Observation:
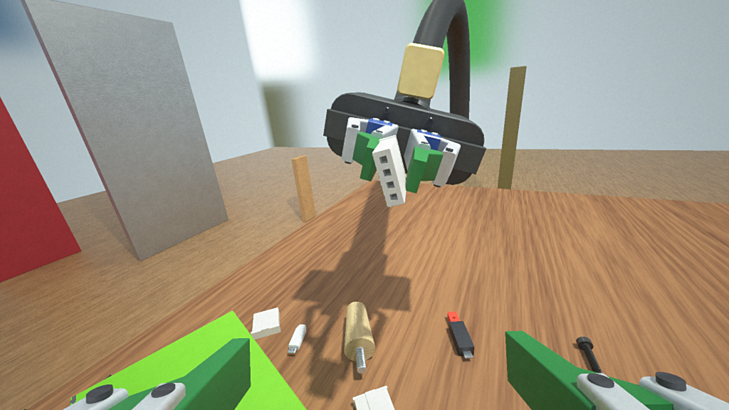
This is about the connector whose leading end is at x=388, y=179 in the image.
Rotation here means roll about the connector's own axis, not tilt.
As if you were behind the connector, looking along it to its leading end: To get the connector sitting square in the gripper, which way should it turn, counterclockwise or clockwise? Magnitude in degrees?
counterclockwise, 29 degrees
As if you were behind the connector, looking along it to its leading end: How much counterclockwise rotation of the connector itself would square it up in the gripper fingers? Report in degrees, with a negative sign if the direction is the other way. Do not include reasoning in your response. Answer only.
29
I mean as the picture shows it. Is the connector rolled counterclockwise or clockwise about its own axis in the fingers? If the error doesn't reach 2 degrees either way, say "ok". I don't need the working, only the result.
counterclockwise
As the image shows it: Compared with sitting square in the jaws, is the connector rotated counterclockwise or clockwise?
counterclockwise
